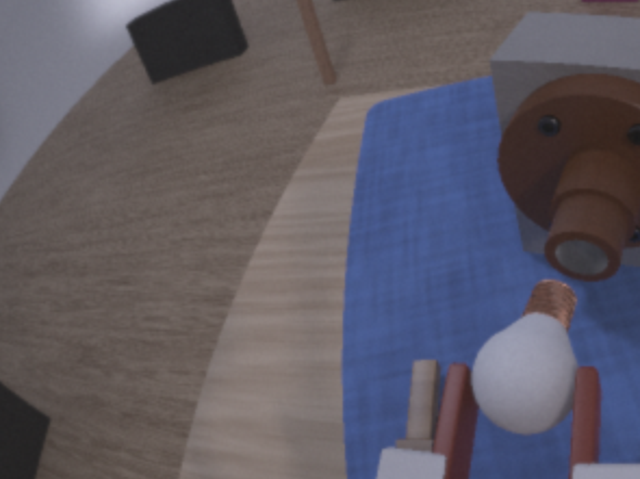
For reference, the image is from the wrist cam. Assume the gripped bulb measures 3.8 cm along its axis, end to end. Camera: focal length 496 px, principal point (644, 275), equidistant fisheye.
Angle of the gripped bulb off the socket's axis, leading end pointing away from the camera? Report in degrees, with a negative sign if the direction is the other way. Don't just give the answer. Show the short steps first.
If it were straight, the gripped bulb would be seen about 57° from end-on
It's seen about 49° from end-on
Its back end leans 57 - 49 = 8° towards the camera, so its leading end points away from the camera
Answer: 8

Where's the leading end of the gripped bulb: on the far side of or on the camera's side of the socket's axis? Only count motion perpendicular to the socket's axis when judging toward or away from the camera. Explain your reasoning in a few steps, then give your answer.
Leading end at (555, 295), socket at (581, 257)
Gap along the axis ≈ 8.3 mm
Pushed straight in, it lands at (562, 269)
Its miss has a component of 16.4 px away from the camera
Scale that way ≈ 2.32 px/mm
Offset = 16.4 / 2.32 = 7.1 mm
Answer: Far side

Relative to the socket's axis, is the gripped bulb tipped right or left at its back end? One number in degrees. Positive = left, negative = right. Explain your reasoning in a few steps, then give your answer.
Leading end at (555, 295)
30 mm back along its center line: (521, 393)
If it were straight, that would be at (525, 403)
The difference has a component of 5.8 px left
At about 4.54 px/mm, that's 5.8 / 4.54 = 1.3 mm
Its back end leans asin(1.3 / 30) = 2° that way, so its leading end points right
Answer: 2
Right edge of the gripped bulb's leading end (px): (576, 301)
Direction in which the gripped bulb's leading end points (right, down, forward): [0.13, -0.68, 0.72]
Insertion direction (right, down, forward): [0.13, -0.79, 0.60]
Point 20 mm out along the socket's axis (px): (564, 324)
